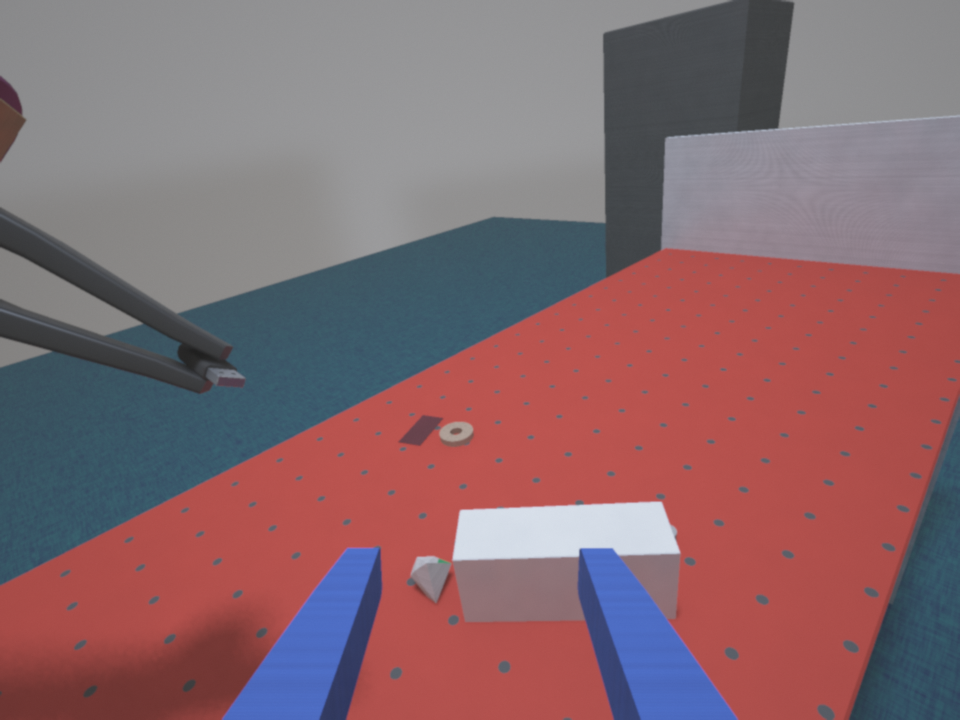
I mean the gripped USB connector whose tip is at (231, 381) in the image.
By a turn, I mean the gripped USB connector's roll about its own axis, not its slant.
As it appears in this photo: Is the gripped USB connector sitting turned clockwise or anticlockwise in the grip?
anticlockwise
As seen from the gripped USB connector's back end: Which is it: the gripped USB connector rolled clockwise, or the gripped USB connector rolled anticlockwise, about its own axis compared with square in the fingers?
clockwise
